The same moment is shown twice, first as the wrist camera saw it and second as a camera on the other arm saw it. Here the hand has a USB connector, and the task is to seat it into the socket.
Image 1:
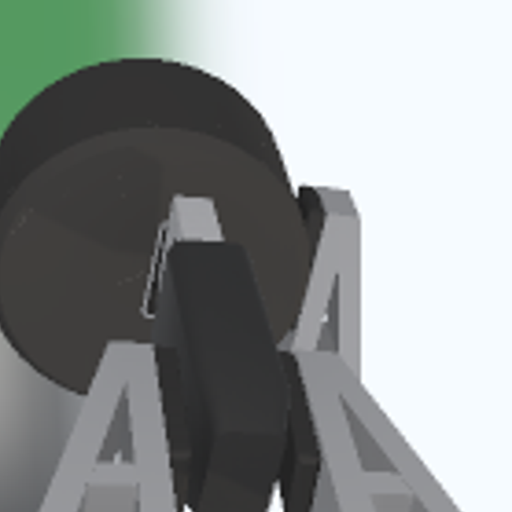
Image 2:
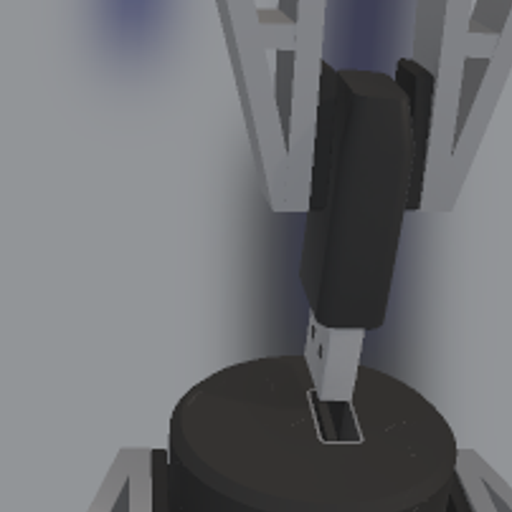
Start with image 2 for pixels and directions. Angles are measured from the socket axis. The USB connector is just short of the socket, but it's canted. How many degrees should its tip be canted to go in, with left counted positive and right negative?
-2.6°
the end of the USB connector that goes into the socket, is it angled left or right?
left
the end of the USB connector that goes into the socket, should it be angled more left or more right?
right
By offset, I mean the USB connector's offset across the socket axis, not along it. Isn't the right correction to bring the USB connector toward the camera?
Yes
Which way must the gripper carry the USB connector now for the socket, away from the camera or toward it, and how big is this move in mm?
Toward the camera, 5.5 mm.
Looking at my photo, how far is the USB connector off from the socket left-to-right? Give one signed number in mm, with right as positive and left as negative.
-1.6 mm
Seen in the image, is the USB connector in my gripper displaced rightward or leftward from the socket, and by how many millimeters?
Leftward, 1.6 mm
